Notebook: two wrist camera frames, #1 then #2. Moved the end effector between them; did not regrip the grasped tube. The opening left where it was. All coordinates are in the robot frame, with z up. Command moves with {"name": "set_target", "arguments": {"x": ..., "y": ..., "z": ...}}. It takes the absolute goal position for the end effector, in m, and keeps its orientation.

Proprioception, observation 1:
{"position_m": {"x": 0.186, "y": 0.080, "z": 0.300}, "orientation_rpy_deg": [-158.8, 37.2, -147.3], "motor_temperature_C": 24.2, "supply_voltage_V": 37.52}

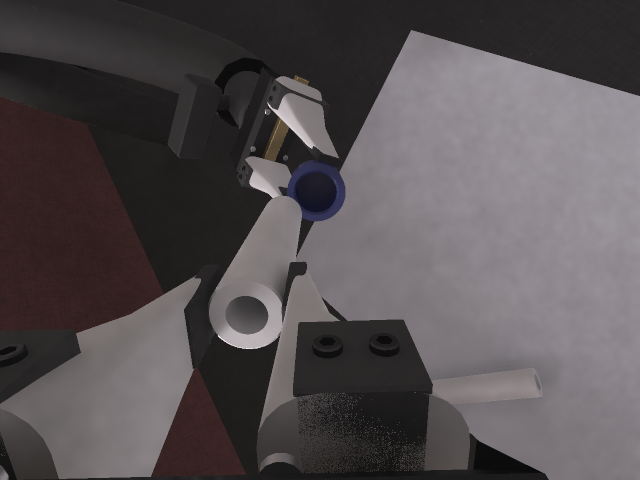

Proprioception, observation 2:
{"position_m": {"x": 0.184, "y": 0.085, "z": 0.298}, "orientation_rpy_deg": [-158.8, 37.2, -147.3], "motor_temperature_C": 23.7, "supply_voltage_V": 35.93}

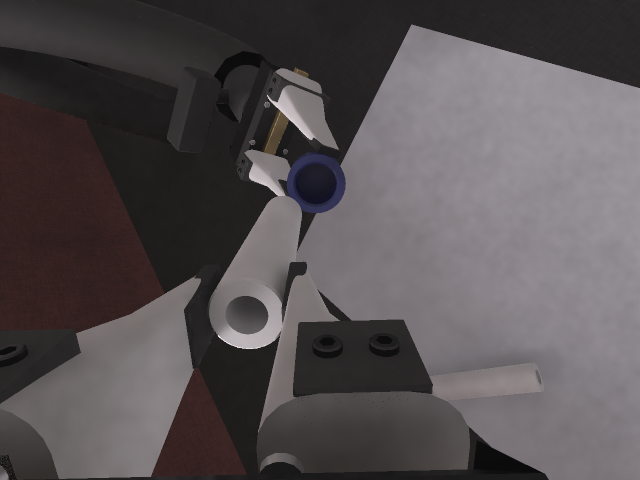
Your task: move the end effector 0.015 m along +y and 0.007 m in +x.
{"name": "set_target", "arguments": {"x": 0.191, "y": 0.100, "z": 0.298}}
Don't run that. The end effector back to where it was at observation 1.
{"name": "set_target", "arguments": {"x": 0.186, "y": 0.080, "z": 0.300}}
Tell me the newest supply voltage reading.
35.93 V
